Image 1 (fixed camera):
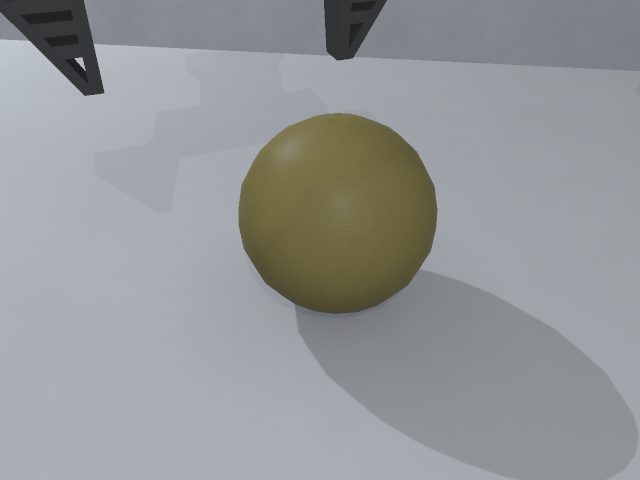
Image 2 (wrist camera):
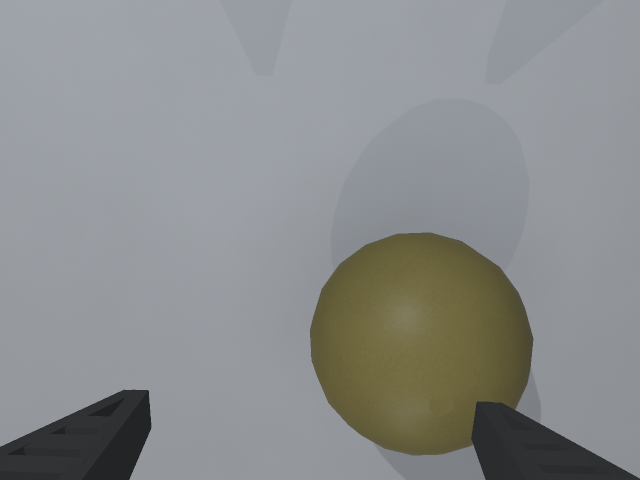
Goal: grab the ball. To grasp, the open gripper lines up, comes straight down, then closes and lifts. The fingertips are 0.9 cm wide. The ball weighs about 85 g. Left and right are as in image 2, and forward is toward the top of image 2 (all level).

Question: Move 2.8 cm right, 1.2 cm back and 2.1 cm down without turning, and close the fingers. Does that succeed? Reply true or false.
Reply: false

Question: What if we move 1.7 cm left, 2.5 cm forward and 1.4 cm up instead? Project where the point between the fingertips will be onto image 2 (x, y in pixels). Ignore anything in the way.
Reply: (199, 333)
